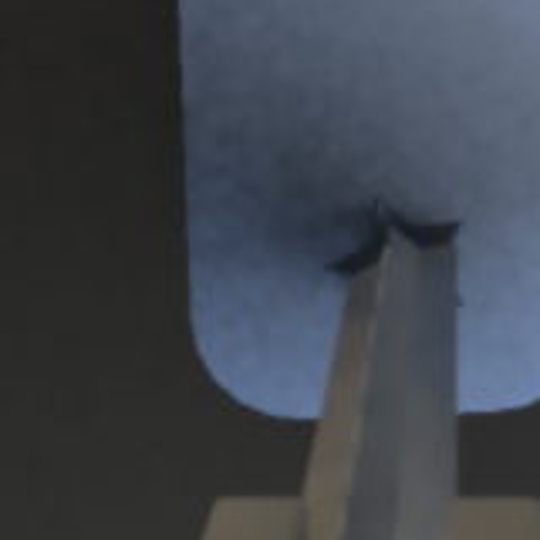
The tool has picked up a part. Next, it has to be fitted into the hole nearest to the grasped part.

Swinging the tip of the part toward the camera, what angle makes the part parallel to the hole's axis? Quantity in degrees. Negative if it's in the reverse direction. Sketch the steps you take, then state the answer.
If it were straight, the part would be seen about 17° from end-on
It's seen about 20° from end-on
Its rear end leans 20 - 17 = 3° away from the camera, so its tip points toward the camera
So: -3

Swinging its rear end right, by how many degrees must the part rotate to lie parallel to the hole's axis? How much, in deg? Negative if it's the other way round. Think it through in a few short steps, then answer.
Tip at [409, 278]
30 mm back along its center line: [396, 410]
If it were straight, that would be at [424, 391]
The difference has a component of 30.8 px left
At about 12.59 px/mm, that's 30.8 / 12.59 = 2.4 mm
Its rear end leans asin(2.4 / 30) = 5° that way, so its tip points right
So: +5

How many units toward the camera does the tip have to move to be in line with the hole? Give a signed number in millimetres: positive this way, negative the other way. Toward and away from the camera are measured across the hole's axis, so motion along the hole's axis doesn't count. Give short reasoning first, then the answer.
Tip at [409, 278], hole at [401, 265]
Gap along the axis ≈ 8.2 mm
Pushed straight in, it lands at [405, 255]
Its miss has a component of 10.0 px toward the camera
Scale that way ≈ 9.1 px/mm
Offset = 10.0 / 9.1 = 1.1 mm
So: -1.1

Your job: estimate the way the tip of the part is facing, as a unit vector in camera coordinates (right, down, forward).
[0.00, -0.18, 0.98]

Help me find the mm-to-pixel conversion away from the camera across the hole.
9.1

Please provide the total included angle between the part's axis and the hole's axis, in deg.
5
